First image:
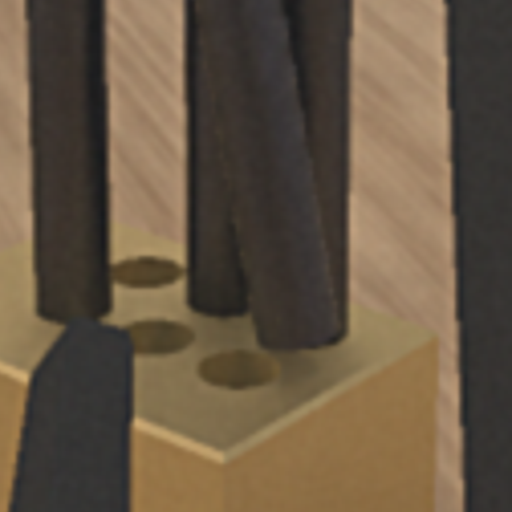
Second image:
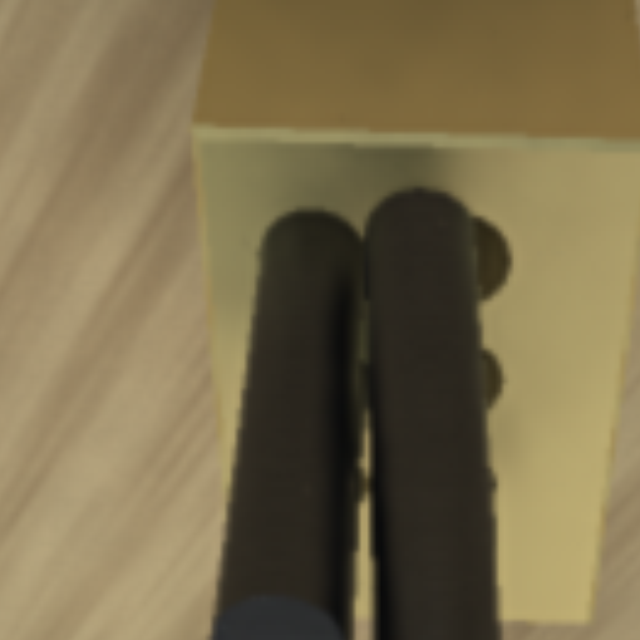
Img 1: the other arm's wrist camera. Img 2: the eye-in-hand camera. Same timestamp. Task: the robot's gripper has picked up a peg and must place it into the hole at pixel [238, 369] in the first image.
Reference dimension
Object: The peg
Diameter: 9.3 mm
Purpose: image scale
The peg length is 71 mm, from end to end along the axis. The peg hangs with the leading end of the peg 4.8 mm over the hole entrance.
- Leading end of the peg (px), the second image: (419, 232)
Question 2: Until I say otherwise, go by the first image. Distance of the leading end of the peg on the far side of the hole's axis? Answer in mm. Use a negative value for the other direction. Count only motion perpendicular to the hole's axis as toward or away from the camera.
-1.0
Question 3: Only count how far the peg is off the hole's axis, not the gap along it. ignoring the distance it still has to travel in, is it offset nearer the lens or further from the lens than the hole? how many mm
nearer the lens, 1.0 mm
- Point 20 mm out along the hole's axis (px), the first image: (238, 204)
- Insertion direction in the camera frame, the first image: [0.00, 0.95, 0.30]
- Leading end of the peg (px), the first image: (297, 334)
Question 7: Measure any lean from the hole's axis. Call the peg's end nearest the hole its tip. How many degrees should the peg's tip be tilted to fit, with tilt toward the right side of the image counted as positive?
-9.7°
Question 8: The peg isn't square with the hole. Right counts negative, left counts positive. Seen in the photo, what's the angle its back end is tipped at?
9.7°
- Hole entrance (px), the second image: (457, 261)
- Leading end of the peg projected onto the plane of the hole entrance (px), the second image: (420, 201)
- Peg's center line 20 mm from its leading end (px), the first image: (267, 164)
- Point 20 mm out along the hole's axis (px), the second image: (458, 400)
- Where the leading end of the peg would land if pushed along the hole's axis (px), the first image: (297, 373)
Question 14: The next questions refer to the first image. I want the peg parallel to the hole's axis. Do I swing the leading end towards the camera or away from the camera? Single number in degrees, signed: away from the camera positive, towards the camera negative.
4.6
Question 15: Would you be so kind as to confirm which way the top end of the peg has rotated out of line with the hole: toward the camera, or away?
Away
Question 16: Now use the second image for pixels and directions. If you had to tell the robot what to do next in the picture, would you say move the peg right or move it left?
I'd say move it right.
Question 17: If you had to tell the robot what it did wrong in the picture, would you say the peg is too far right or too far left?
I'd say it's too far left.
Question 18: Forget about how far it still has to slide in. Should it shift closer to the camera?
No
